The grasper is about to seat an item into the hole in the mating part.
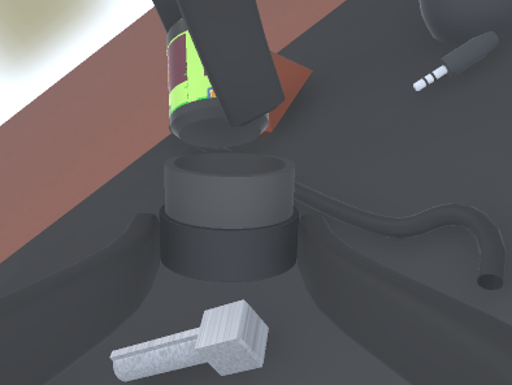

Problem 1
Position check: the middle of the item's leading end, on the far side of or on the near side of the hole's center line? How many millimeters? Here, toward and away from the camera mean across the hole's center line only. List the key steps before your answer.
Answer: Leading end at [220, 133], hole at [229, 162]
Gap along the axis ≈ 5.3 mm
Pushed straight in, it lands at [219, 154]
Its miss has a component of 8.0 px to the far side
Scale that way ≈ 0.76 px/mm
Offset = 8.0 / 0.76 = 10.5 mm
So: 10.5 mm to the far side

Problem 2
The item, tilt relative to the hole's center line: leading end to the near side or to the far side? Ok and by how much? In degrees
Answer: 29° to the near side

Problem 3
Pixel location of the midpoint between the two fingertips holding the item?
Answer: [225, 75]

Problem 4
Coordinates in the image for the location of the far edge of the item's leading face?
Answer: [221, 147]

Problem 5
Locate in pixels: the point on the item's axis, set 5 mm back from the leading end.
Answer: [219, 115]

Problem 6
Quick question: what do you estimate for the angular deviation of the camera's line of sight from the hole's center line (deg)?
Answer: 79

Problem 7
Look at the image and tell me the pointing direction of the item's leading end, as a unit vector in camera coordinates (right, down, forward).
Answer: [0.06, 0.98, -0.18]

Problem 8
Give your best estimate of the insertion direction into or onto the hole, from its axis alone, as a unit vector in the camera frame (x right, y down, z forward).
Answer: [-0.02, 0.95, 0.32]
